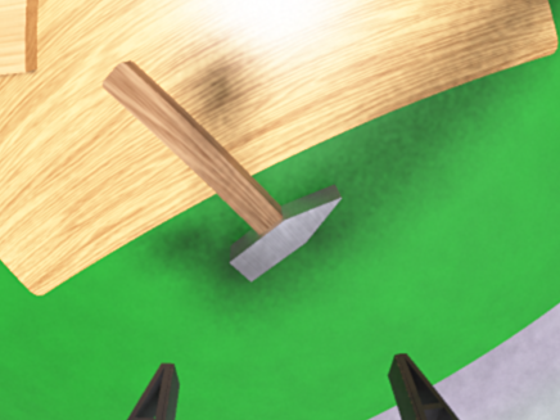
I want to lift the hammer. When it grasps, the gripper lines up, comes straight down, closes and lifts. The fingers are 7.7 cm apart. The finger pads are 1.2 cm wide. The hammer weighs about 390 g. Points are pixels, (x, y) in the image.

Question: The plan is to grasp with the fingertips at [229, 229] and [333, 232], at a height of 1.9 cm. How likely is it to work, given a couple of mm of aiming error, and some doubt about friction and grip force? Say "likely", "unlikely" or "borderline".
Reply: borderline
